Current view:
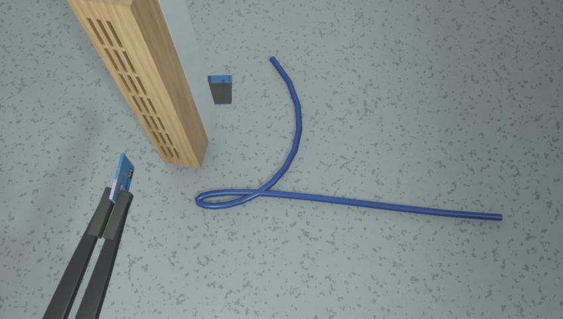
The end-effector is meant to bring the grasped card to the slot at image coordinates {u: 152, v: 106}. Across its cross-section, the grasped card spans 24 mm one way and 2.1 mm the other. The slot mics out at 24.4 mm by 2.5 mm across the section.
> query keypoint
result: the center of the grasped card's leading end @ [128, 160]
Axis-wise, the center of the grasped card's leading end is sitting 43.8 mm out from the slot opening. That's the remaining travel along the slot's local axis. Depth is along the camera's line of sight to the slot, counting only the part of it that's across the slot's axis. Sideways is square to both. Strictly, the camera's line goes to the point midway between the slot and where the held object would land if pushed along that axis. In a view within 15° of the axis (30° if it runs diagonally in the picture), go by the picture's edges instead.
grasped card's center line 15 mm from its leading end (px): [122, 180]
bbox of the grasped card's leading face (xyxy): [121, 152, 134, 167]
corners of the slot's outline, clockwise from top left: [146, 97], [149, 98], [158, 115], [155, 114]
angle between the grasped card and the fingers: 7°
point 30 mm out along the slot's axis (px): [139, 144]
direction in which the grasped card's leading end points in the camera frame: [0.11, -0.91, 0.39]
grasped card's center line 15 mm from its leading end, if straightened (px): [121, 180]
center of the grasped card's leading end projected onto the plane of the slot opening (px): [147, 104]
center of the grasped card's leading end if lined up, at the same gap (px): [133, 162]

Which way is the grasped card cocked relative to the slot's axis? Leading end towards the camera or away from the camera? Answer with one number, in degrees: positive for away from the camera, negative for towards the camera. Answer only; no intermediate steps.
2

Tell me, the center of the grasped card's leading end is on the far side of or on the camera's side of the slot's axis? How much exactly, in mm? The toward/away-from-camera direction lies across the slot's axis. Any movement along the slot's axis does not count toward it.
camera's side, 0.5 mm

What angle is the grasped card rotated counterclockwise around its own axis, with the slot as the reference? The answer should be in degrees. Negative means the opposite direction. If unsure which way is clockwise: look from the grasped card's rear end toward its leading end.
0

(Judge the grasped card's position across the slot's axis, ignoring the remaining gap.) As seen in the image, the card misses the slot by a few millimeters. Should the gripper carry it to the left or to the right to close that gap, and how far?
To the right, 3.8 mm
